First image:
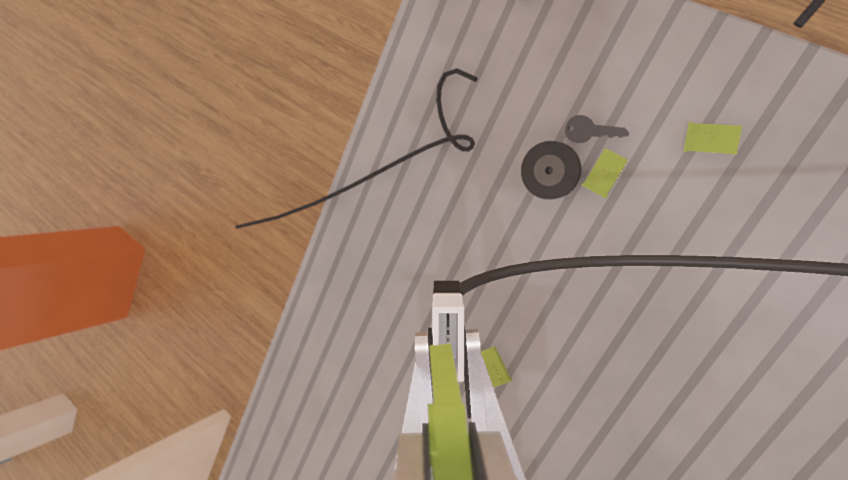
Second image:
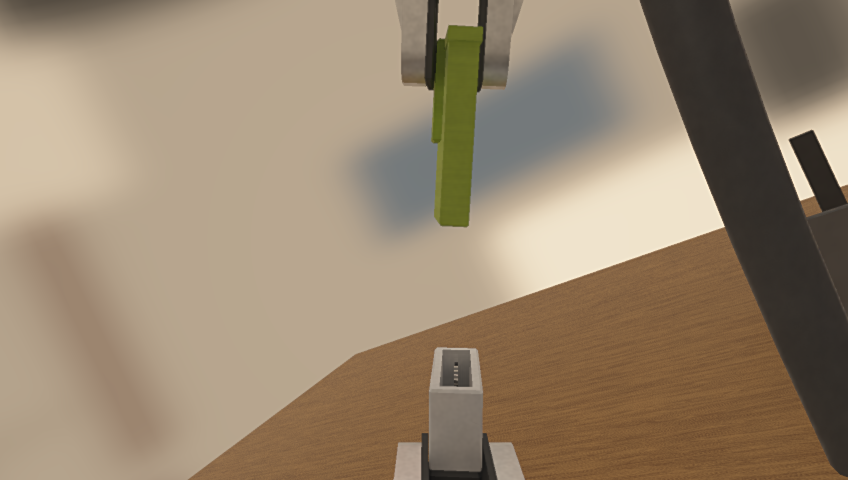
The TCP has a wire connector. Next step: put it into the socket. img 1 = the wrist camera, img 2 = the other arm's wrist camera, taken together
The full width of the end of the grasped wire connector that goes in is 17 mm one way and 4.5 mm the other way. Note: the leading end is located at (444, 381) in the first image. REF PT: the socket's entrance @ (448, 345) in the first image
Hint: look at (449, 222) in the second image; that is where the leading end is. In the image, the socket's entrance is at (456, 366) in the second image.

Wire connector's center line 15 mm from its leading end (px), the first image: (448, 418)
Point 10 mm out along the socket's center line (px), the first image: (449, 361)
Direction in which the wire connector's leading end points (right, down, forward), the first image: [-0.02, -0.18, 0.98]
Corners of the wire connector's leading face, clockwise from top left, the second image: (433, 218), (458, 219), (468, 227), (439, 226)
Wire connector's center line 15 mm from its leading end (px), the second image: (454, 131)
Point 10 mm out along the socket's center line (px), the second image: (456, 308)
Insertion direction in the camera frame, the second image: [0.00, 0.99, 0.11]
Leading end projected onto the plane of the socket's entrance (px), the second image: (448, 362)
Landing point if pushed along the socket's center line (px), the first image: (443, 339)
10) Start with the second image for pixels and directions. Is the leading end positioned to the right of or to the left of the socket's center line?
Left
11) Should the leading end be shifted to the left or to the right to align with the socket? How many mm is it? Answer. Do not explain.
1.4 mm right
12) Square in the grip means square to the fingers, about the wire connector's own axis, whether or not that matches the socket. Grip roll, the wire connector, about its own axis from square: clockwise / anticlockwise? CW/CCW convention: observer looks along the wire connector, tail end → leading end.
Anticlockwise
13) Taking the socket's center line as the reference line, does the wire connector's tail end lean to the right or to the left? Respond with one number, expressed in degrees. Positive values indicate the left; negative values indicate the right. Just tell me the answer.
-3
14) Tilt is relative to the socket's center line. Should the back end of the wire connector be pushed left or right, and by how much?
Left, 3°
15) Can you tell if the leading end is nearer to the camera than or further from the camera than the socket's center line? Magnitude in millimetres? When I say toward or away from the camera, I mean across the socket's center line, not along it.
1.7 mm further
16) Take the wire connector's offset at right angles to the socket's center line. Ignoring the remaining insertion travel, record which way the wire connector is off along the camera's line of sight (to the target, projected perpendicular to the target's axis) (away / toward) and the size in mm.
Away, 1.7 mm
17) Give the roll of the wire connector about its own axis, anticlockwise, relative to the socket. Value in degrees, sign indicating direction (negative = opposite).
5
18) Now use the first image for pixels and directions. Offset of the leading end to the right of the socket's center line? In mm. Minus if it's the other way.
-1.3
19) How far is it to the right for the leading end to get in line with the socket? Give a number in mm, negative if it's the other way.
1.3
